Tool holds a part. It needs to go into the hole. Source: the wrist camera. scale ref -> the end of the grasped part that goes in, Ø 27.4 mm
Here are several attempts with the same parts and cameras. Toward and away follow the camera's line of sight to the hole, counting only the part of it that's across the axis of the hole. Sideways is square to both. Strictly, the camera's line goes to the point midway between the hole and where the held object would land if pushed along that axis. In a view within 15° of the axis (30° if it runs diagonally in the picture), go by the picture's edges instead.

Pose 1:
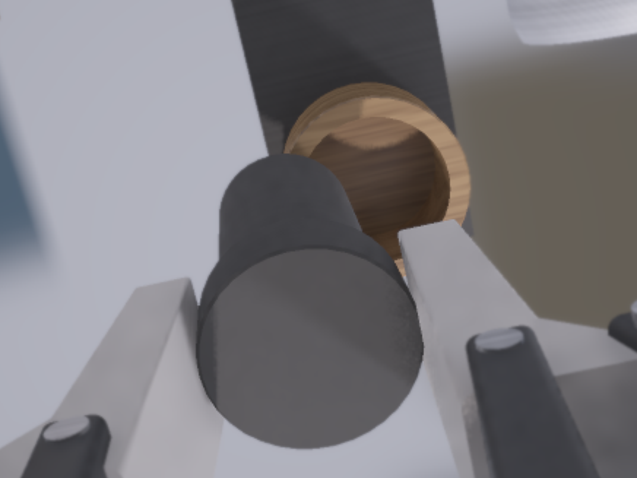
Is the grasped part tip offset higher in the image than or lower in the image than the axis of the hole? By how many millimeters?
lower, 4.1 mm
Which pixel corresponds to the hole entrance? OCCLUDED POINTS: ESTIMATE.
[375, 192]
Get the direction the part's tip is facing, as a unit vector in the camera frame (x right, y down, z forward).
[-0.08, -0.36, 0.93]
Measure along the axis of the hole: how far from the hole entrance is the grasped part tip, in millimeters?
Can't tell exactly when looking along the axis: roughly 0 to 17 mm. A side view would help.

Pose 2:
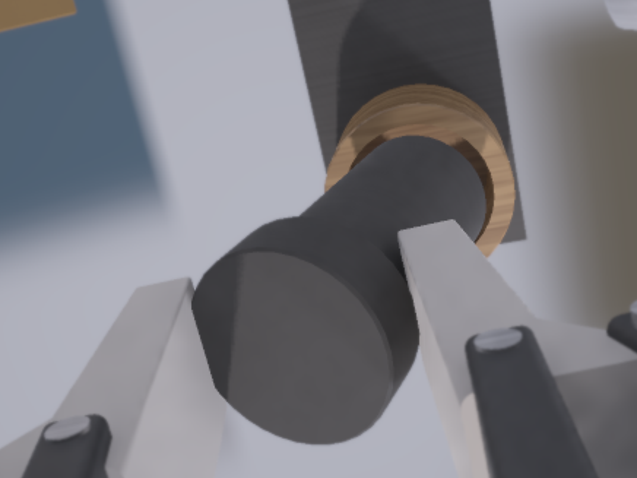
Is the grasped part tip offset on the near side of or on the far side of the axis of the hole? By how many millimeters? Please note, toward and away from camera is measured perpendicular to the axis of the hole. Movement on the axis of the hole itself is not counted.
near side, 2.9 mm
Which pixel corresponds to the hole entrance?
[418, 198]
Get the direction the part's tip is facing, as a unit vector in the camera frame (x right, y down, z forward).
[0.43, -0.41, 0.80]
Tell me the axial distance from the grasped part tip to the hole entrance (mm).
8.6 mm

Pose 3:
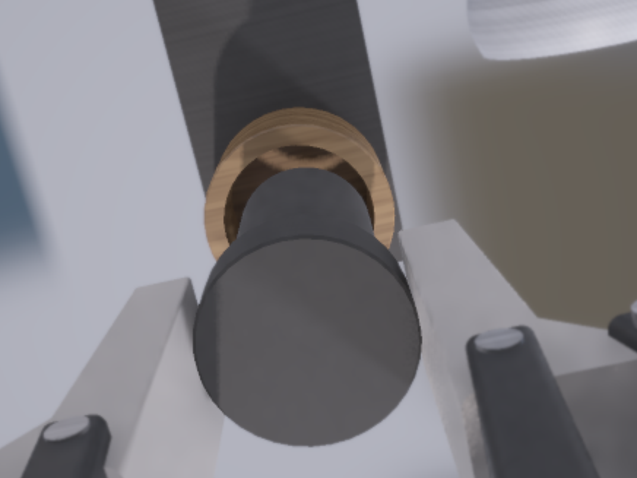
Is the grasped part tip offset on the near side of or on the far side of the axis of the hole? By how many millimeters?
far side, 1.8 mm
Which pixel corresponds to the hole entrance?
[299, 219]
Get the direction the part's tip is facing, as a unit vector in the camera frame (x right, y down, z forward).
[0.00, -0.30, 0.95]
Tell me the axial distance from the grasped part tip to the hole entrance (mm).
0.1 mm

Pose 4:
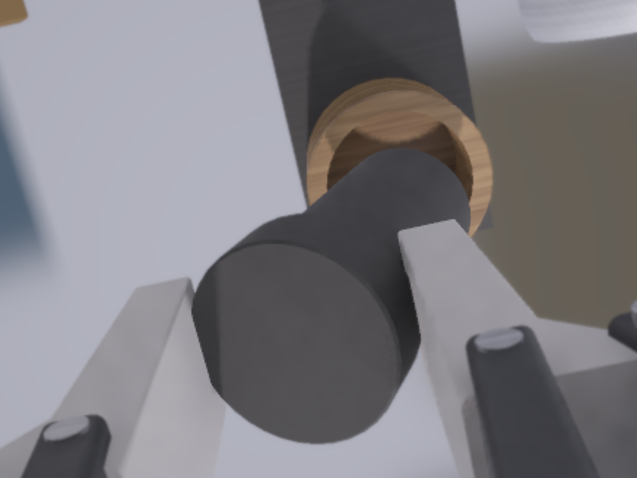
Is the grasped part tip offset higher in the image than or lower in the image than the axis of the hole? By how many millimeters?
lower, 2.7 mm
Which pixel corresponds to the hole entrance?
[399, 184]
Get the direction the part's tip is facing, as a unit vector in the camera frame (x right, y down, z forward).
[0.37, -0.36, 0.85]
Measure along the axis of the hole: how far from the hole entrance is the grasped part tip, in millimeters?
Can't tell exactly when looking along the axis: roughly 6 to 27 mm. A side view would help.

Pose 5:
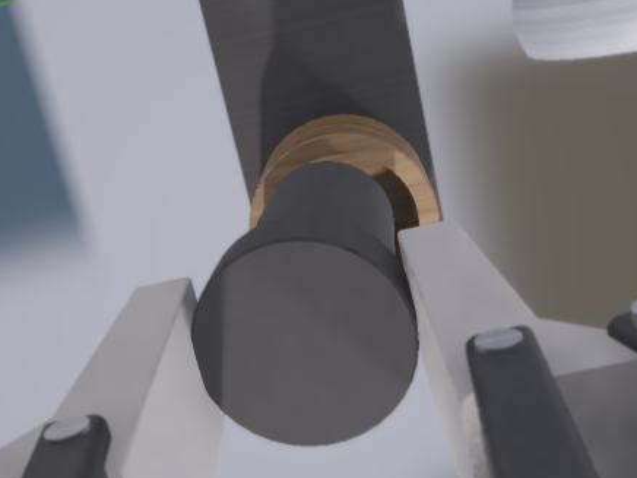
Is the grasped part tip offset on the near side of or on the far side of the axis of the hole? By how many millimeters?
near side, 1.5 mm
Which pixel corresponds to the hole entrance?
[343, 228]
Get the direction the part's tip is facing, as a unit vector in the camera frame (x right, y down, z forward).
[0.09, -0.32, 0.94]
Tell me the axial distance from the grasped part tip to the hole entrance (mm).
0.7 mm

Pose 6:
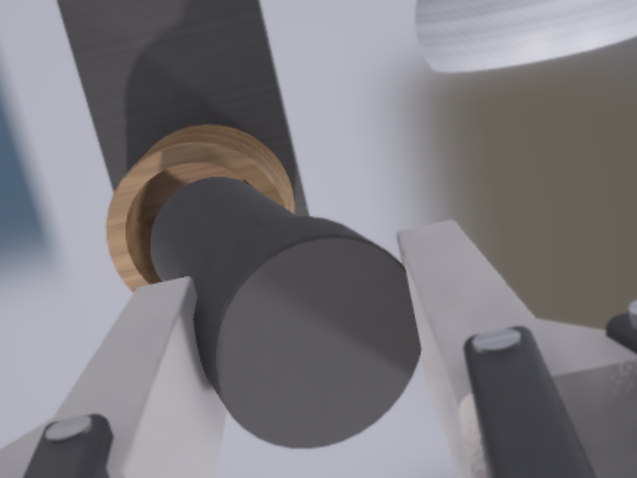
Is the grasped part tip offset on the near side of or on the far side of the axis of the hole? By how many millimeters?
near side, 2.5 mm
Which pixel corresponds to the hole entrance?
[199, 235]
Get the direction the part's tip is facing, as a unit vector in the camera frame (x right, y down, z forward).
[-0.35, -0.26, 0.90]
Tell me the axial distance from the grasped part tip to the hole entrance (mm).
6.6 mm

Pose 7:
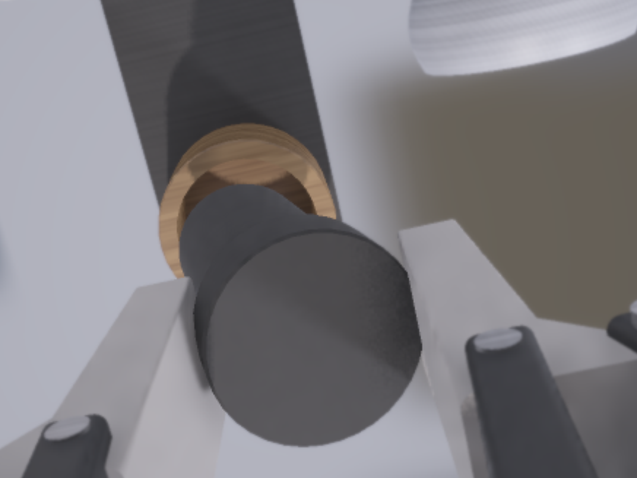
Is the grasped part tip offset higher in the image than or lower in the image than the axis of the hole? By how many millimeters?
lower, 0.2 mm
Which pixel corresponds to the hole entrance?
[247, 228]
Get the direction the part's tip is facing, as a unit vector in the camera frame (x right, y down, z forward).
[-0.24, -0.23, 0.94]
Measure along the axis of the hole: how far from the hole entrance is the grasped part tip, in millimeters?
Can't tell exactly when looking along the axis: roughly 8 to 29 mm. A side view would help.

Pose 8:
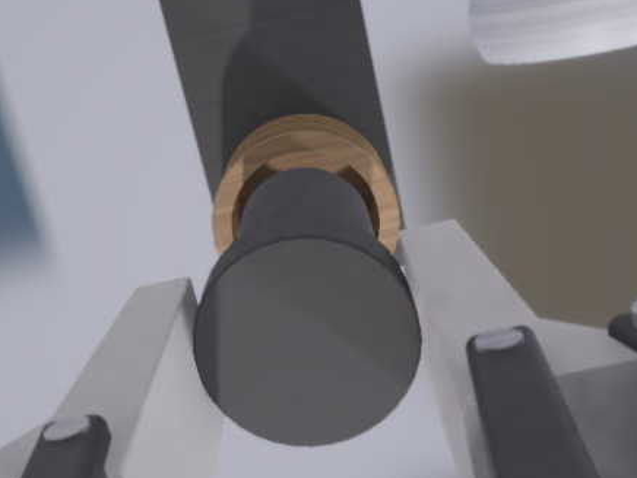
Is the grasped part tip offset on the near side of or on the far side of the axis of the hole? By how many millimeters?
0.0 mm
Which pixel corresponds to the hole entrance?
[305, 224]
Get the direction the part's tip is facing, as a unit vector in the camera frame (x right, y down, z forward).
[0.00, -0.30, 0.95]
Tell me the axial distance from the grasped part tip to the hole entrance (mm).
2.9 mm
